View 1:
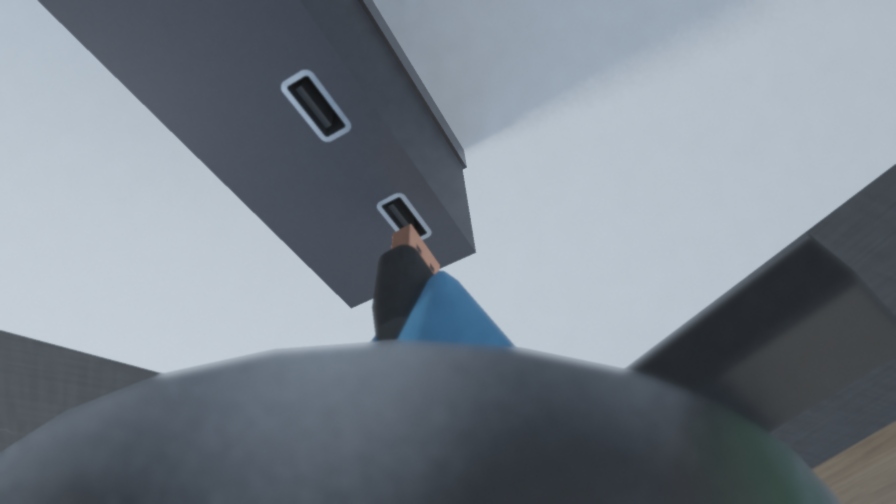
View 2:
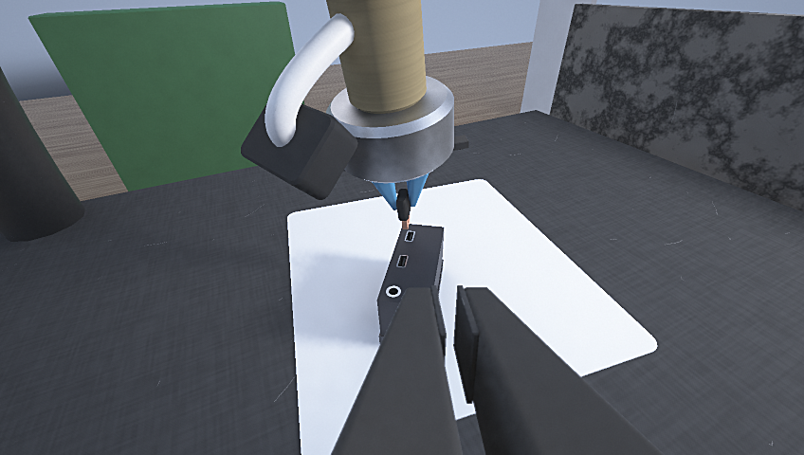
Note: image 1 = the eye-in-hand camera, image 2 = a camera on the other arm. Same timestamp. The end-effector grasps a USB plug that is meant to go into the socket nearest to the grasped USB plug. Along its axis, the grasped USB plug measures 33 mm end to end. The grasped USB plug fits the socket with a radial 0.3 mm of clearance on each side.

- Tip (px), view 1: (416, 249)
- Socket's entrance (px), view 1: (404, 219)
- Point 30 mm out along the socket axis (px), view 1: (406, 316)
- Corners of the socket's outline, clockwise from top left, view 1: (380, 205), (399, 196), (428, 233), (409, 242)
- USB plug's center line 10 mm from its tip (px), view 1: (415, 275)
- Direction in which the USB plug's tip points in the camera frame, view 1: [-0.03, -0.52, 0.86]
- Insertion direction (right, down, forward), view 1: [-0.07, -0.66, 0.75]
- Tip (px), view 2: (406, 224)
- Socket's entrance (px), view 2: (409, 236)
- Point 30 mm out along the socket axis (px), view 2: (409, 206)
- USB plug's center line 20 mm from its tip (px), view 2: (403, 206)
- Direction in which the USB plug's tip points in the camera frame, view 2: [0.11, 0.70, 0.71]
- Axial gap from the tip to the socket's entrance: 12.2 mm
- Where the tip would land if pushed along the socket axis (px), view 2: (406, 235)
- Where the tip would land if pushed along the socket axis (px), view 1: (415, 214)
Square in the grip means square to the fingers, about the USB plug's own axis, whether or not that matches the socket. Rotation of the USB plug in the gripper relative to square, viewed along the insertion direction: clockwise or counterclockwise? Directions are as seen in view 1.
Clockwise
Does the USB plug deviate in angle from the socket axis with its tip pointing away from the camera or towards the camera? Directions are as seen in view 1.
Away
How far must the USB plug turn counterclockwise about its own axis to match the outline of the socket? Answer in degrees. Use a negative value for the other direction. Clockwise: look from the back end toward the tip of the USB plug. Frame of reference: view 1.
-0.7
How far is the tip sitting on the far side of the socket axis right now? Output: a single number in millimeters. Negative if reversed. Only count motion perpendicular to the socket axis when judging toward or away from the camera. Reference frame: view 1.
-1.5
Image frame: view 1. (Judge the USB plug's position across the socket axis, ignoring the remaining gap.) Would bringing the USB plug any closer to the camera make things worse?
Yes
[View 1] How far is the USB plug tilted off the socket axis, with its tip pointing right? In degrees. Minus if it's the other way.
2.2
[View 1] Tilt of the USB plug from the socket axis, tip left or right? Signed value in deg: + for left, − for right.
-2.2
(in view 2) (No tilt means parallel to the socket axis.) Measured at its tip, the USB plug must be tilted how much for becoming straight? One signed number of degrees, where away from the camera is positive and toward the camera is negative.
-9.1°
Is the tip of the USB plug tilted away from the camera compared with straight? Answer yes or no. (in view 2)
yes
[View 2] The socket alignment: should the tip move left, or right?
Right
